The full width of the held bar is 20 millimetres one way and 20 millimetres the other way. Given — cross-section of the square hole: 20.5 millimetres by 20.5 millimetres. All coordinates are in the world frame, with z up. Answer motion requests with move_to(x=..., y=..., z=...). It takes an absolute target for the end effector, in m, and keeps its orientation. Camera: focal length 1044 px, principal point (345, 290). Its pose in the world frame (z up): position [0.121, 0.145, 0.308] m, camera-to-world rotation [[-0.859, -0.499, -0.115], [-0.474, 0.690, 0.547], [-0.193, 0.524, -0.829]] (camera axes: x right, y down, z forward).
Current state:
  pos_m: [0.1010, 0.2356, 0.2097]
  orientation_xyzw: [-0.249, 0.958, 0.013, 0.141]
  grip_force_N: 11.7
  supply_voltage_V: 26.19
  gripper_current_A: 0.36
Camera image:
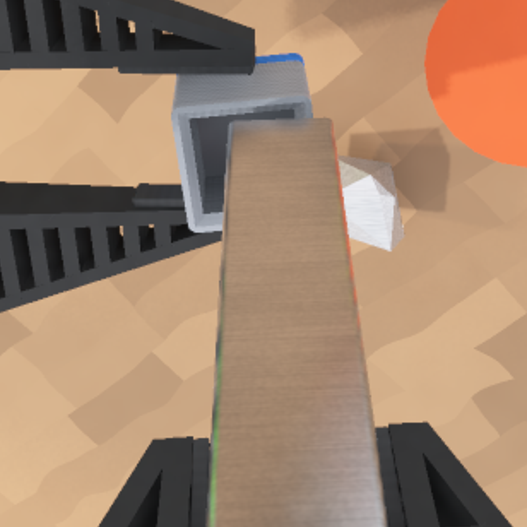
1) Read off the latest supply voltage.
26.19 V

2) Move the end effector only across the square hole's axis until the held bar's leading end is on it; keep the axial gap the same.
move_to(x=0.1062, y=0.2392, z=0.2116)

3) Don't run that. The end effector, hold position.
move_to(x=0.1010, y=0.2356, z=0.2097)
